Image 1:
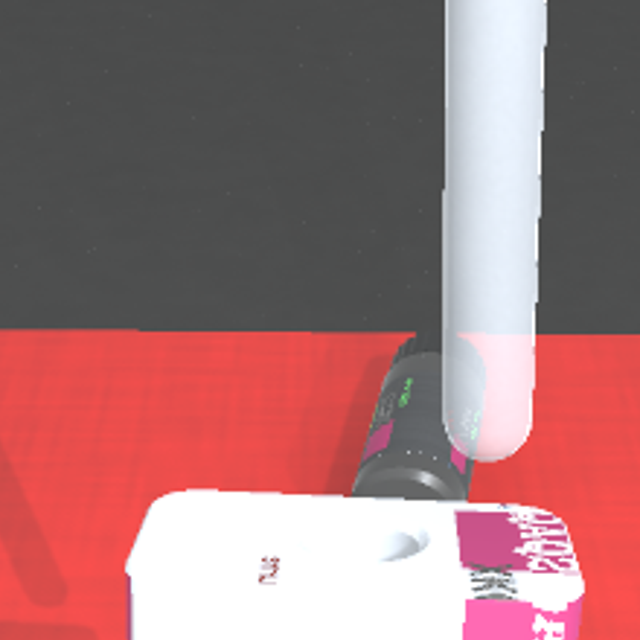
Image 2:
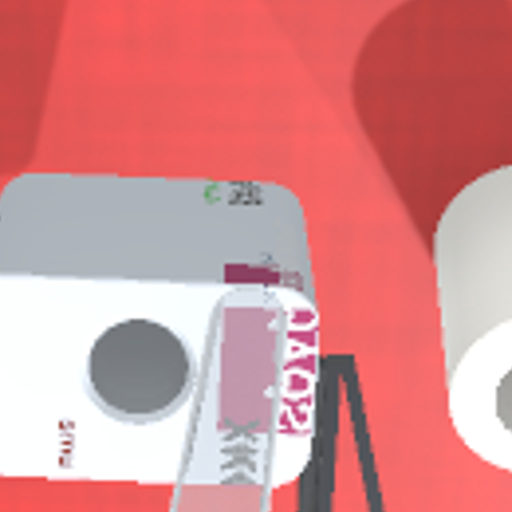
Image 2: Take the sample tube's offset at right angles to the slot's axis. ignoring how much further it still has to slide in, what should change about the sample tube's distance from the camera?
make it farther

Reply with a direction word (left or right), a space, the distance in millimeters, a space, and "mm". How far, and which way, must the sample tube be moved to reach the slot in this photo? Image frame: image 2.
left 12 mm

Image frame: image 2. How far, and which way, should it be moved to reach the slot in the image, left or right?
12 mm left

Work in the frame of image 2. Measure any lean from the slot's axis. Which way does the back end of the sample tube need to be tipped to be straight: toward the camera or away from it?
The back end needs to be tipped toward the camera.

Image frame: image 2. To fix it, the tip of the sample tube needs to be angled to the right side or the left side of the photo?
It needs to be angled to the left side.
